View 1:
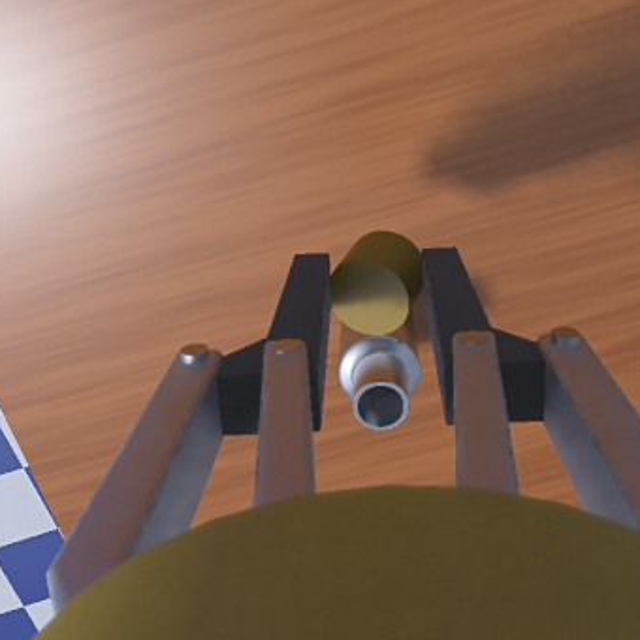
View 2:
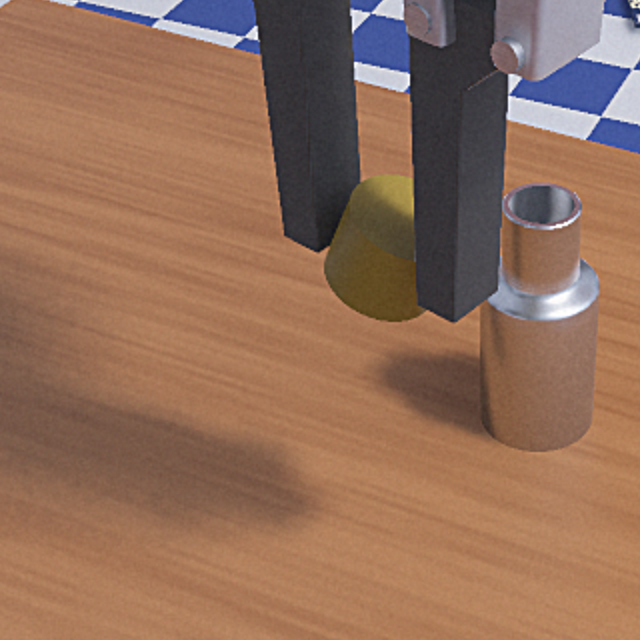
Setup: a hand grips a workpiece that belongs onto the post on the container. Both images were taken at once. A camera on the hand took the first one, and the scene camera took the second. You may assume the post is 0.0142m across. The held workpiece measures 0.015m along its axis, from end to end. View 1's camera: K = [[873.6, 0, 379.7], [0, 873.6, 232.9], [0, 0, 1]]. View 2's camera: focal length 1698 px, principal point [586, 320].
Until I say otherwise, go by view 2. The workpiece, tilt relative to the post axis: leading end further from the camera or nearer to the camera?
further
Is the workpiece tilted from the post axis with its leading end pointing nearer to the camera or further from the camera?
further
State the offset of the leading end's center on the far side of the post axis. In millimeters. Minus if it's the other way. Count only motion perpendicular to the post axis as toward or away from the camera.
-27.8
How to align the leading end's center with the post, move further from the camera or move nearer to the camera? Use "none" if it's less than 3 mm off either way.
further
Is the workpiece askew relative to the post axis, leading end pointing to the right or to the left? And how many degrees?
left, 19.7 deg
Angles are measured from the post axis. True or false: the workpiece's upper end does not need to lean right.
true
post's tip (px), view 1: [380, 406]
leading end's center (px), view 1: [388, 266]
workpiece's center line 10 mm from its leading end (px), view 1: [374, 287]
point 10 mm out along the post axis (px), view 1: [381, 428]
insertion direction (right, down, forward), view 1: [-0.02, -0.33, 0.95]
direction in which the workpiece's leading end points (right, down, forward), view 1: [0.32, -0.43, 0.85]
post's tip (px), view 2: [541, 204]
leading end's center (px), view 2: [379, 279]
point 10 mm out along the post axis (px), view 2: [543, 157]
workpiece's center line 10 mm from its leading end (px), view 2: [398, 237]
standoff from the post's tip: 4.9 mm
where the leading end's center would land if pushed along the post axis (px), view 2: [380, 303]
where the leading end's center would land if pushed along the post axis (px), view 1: [387, 259]
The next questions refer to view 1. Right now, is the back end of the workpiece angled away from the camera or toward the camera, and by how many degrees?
Away from the camera, 6.9 degrees
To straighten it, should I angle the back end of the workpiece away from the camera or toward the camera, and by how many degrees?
Toward the camera, 6.9 degrees
